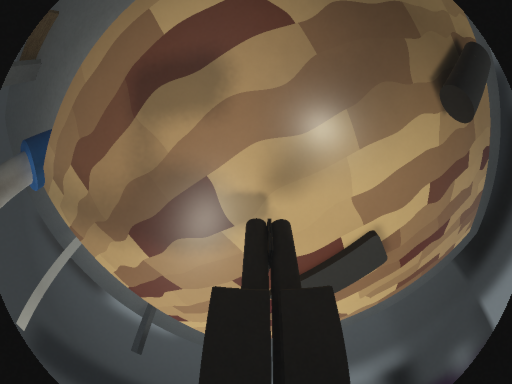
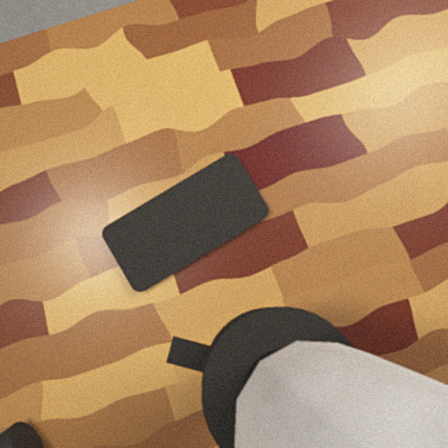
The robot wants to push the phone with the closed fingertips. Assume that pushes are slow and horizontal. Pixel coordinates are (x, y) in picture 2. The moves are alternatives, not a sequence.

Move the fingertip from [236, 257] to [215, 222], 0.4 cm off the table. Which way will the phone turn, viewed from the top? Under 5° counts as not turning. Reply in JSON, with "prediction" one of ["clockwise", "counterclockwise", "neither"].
{"prediction": "counterclockwise"}

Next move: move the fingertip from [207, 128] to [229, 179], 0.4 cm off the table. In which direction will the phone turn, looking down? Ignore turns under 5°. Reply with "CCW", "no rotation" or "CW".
CW

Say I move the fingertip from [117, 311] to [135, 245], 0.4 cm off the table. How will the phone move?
It slides, and turns clockwise by about 15° (seen from above).

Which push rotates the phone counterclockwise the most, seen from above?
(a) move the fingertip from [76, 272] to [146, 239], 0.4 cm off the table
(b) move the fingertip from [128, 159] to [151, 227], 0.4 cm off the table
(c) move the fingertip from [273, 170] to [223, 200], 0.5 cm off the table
(b)

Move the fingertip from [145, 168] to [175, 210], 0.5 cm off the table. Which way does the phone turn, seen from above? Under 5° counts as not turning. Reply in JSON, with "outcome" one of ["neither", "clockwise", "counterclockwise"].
{"outcome": "neither"}

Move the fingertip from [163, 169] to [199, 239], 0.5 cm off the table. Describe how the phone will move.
It slides, and turns clockwise by about 25° (seen from above).

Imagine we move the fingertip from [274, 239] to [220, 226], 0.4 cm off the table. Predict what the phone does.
It slides, and turns counterclockwise by about 20° (seen from above).

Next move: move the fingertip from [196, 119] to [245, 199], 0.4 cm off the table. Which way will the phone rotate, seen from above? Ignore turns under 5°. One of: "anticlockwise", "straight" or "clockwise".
clockwise

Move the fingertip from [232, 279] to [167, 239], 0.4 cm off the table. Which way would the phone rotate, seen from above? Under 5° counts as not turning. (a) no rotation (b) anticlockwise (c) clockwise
c
